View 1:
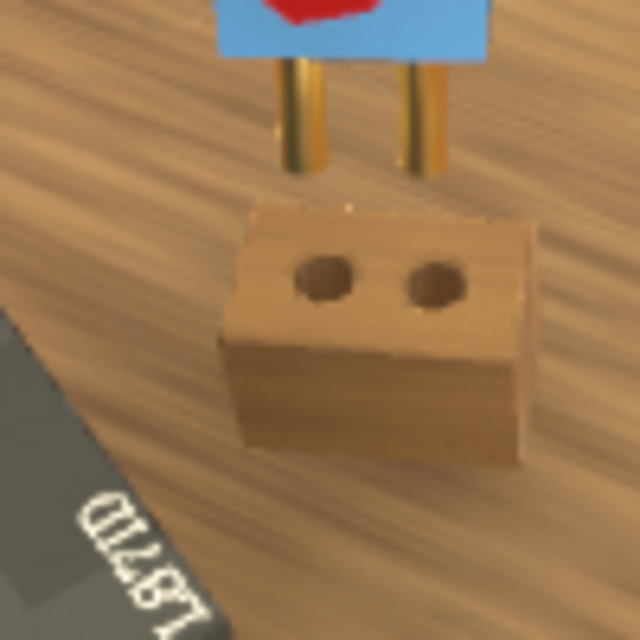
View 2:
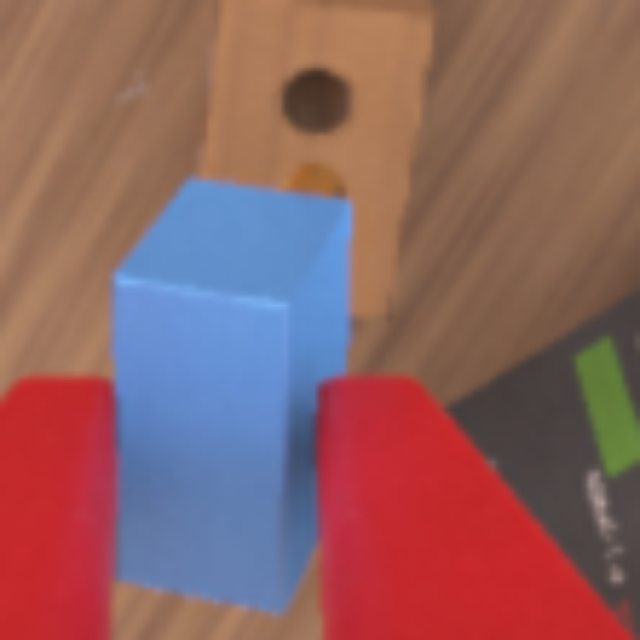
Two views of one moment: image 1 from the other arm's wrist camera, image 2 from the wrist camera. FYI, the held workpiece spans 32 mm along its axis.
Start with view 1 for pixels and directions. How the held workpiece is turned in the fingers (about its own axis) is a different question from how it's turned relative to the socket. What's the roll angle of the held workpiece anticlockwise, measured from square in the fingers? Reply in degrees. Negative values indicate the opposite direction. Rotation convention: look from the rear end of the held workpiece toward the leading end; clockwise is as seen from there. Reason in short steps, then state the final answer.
Across its leading end, its midline runs from (283, 164) to (447, 167)
Square in the fingers, that would run from (283, 164) to (447, 166)
So it's rolled about 0°
Answer: 0

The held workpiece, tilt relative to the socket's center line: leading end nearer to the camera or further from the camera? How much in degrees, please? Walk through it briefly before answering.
If it were straight, the held workpiece would be seen about 44° from end-on
It's seen about 61° from end-on
Its rear end leans 61 - 44 = 17° further from the camera, so its leading end points nearer to the camera
Answer: nearer, 17°

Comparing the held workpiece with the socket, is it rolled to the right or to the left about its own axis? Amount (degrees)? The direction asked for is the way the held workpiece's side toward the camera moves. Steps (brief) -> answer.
Across its leading end, its midline runs from (283, 164) to (447, 167)
Matched to the socket, that would run from (285, 159) to (446, 171)
So it's rolled about 6° to the right
Answer: right, 6°

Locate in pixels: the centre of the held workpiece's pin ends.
(365, 165)

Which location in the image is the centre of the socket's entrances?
(378, 277)

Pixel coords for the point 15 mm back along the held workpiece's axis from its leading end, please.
(359, 26)

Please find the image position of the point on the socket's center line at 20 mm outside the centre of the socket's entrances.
(359, 146)

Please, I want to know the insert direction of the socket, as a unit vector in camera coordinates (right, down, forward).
[0.05, 0.56, 0.82]

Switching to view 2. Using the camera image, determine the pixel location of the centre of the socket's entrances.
(309, 164)

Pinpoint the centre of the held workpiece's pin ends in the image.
(317, 252)

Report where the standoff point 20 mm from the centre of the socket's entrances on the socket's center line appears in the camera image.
(318, 272)

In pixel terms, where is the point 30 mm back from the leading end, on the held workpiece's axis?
(208, 433)

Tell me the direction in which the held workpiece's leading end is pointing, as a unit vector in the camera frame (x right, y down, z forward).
[0.30, -0.29, 0.91]

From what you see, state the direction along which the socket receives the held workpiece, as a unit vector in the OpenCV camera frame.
[0.00, -0.35, 0.94]

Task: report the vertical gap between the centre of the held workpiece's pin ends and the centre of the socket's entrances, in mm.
17.2 mm

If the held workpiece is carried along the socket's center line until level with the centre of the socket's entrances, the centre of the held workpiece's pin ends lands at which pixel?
(309, 160)

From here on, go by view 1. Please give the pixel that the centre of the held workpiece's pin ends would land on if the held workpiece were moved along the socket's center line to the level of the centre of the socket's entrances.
(381, 278)

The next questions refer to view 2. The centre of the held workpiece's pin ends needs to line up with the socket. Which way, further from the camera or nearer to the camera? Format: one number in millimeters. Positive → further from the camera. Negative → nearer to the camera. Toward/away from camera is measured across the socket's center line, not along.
0.3

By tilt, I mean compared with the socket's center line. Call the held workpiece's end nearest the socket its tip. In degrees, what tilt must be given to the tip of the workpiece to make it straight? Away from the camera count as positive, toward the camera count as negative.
-4°
